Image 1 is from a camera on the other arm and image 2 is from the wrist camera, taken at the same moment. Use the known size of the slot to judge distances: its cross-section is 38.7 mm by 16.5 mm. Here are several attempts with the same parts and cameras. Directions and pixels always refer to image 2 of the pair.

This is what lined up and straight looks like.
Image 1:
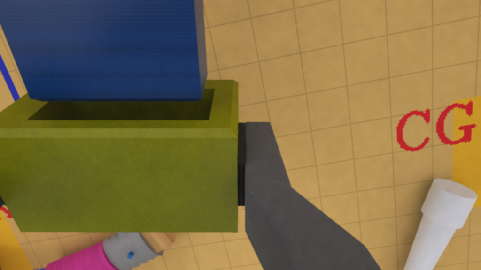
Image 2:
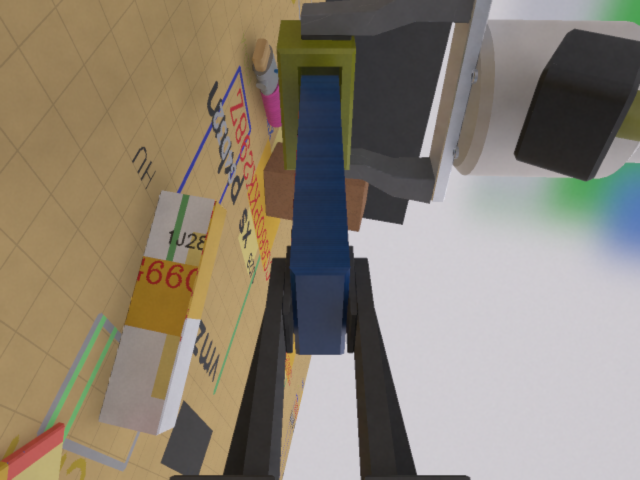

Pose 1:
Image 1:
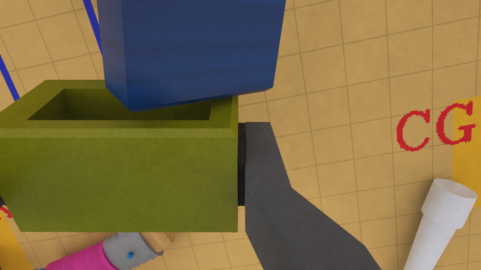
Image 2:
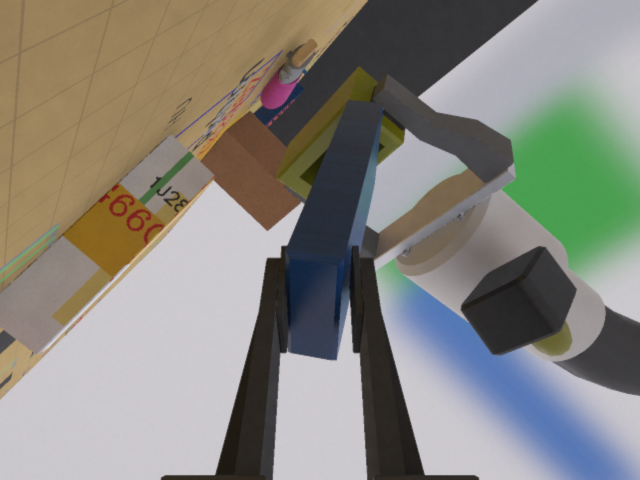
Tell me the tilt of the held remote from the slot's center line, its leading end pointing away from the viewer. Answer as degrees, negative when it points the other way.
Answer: 8
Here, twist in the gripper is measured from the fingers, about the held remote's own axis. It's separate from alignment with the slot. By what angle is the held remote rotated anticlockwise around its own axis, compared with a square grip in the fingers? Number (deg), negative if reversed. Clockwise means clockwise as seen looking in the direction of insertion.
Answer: -1
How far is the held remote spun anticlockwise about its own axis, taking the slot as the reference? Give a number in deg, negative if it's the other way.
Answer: 37
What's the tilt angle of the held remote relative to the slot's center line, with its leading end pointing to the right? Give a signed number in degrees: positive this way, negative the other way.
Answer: 2
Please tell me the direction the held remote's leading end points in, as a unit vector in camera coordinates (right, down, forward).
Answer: [0.20, -0.60, 0.78]
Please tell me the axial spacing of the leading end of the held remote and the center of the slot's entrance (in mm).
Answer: 3

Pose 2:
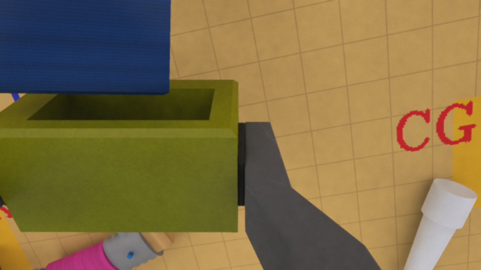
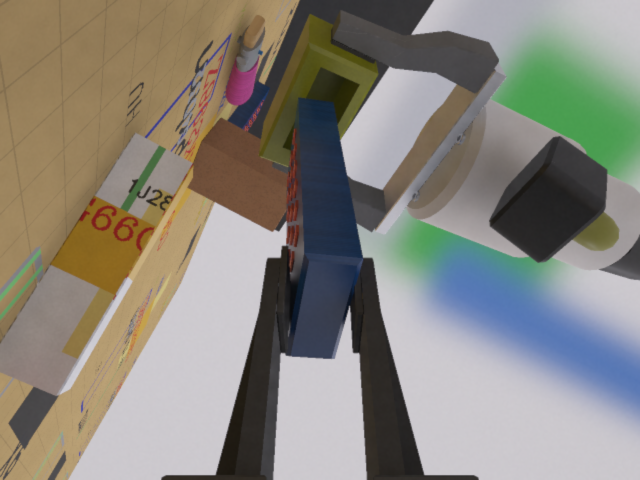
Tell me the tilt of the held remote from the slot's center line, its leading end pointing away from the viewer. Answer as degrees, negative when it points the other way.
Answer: 7
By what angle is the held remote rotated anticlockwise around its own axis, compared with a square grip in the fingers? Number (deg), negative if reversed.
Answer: -9
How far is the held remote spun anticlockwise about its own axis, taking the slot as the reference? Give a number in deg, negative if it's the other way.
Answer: 15
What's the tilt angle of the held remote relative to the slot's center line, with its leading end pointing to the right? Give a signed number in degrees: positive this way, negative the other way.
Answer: -3
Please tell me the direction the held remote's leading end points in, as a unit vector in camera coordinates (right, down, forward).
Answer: [-0.05, -0.61, 0.79]
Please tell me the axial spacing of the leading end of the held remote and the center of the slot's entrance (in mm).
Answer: 5

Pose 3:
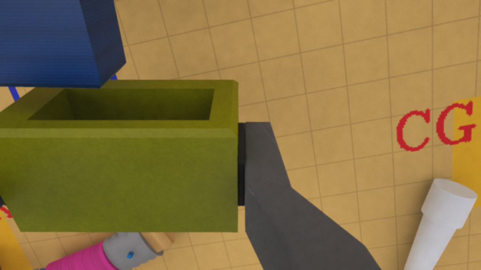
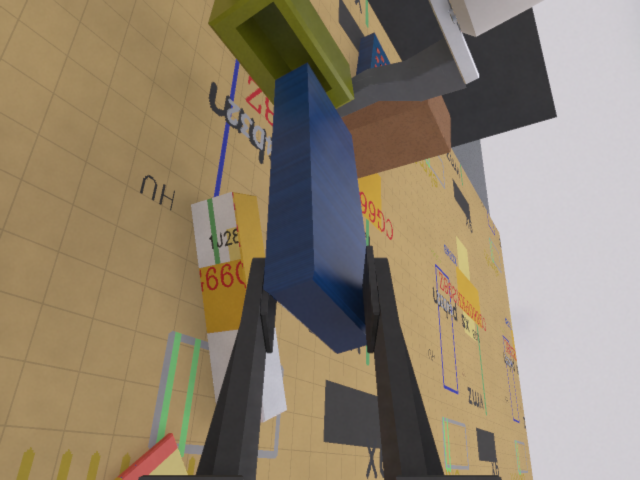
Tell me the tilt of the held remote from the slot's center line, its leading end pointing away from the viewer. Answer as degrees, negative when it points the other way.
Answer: 0
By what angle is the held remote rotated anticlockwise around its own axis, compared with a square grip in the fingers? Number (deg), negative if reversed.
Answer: 29
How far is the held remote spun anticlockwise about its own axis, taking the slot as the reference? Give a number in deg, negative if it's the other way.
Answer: -3
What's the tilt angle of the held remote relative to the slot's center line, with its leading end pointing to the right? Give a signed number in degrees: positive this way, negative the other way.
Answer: 0
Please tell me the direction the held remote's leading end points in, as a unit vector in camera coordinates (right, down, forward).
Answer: [-0.03, -0.74, 0.67]
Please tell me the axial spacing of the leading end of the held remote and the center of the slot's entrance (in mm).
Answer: 7

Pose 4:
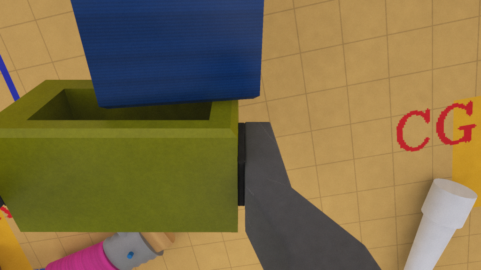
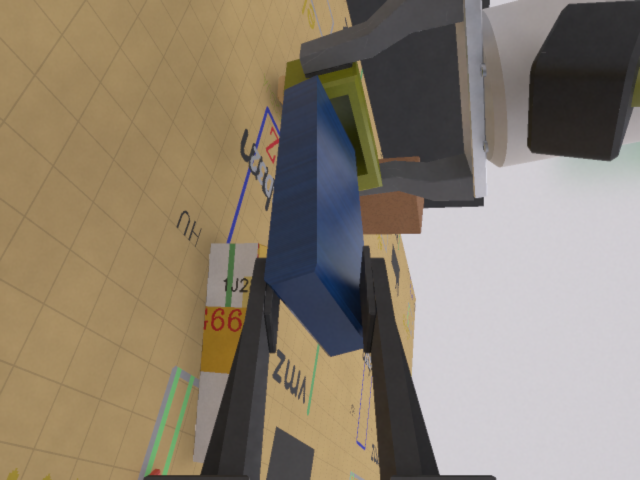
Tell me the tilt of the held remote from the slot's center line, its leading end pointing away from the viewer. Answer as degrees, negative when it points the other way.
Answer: 1
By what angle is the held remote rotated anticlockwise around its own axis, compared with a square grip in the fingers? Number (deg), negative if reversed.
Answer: 25
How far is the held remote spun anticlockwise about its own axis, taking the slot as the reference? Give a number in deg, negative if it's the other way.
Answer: 10
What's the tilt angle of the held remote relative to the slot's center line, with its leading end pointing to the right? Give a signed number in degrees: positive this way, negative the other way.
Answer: 0
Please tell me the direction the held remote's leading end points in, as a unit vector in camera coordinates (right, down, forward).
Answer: [0.00, -0.70, 0.72]
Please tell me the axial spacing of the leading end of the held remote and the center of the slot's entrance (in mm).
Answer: 0

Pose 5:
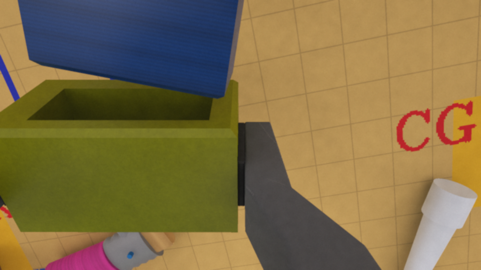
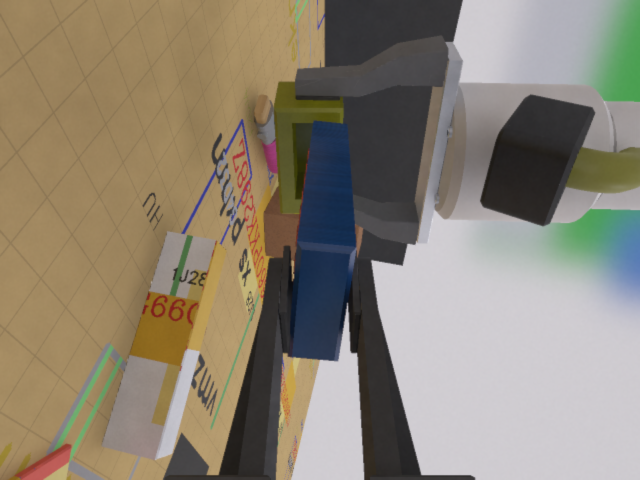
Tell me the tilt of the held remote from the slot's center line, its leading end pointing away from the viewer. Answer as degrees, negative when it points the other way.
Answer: 9
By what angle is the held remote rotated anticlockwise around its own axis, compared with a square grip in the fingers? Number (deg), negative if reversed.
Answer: -6
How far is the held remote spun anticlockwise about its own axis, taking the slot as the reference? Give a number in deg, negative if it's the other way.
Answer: -5
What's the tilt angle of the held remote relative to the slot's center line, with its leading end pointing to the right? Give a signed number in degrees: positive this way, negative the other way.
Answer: 1
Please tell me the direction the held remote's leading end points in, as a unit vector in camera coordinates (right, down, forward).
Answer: [0.03, -0.51, 0.86]
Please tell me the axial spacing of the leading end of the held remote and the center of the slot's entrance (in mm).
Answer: 10
